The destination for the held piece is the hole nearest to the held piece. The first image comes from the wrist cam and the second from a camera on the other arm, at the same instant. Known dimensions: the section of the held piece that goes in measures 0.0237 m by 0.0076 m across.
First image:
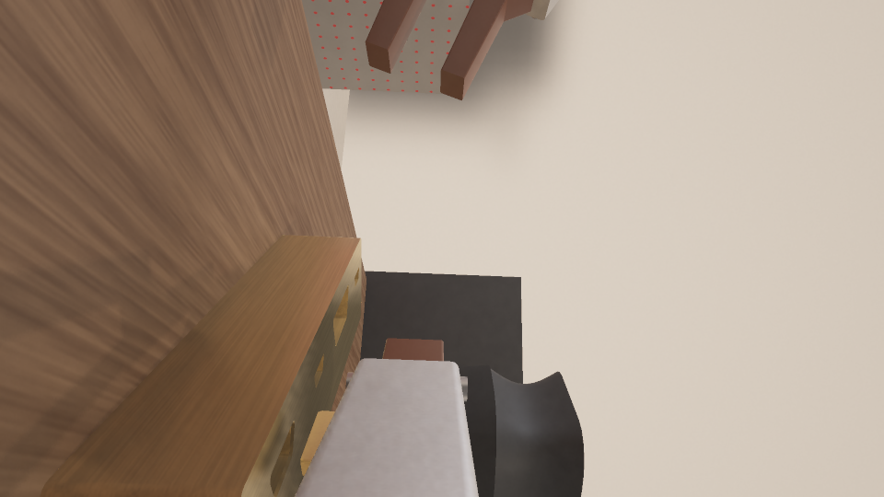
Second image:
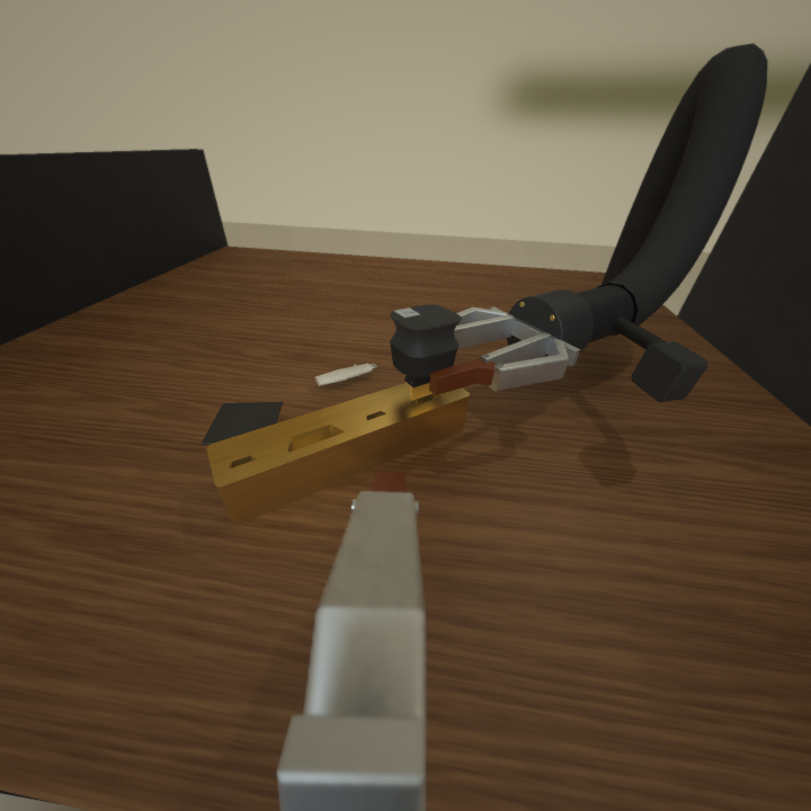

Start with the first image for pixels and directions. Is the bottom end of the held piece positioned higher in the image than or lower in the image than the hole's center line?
higher

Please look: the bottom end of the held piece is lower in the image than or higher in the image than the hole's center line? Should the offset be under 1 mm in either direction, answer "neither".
higher

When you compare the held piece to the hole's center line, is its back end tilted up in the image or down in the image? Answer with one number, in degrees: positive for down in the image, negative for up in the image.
2

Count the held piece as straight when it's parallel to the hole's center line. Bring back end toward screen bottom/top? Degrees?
Toward screen top, 2°

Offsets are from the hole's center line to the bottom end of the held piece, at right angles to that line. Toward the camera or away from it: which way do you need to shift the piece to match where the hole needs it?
Toward

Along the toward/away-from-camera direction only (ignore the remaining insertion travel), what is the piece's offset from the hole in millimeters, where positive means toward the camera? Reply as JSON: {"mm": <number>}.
{"mm": -5.4}

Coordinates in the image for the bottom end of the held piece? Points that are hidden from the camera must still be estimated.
(309, 445)

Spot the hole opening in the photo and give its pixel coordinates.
(283, 461)

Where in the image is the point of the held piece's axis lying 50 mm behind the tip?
(499, 458)

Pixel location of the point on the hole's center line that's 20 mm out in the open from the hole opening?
(363, 464)

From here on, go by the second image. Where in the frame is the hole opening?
(427, 397)

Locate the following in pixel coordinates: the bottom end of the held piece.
(421, 394)

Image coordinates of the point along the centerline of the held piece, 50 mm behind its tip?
(424, 337)

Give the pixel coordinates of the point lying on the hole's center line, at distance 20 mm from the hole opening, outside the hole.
(429, 376)

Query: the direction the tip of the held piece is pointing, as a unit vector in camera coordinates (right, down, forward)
[-0.02, 0.81, 0.58]

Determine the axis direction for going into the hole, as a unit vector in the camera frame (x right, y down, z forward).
[-0.03, 0.79, 0.61]

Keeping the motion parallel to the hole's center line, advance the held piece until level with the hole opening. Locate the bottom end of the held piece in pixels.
(420, 399)

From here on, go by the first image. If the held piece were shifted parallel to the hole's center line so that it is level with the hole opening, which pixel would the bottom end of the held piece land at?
(289, 444)

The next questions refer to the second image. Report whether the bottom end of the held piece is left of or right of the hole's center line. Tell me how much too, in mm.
left, 5.3 mm

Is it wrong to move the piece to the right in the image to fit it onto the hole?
No
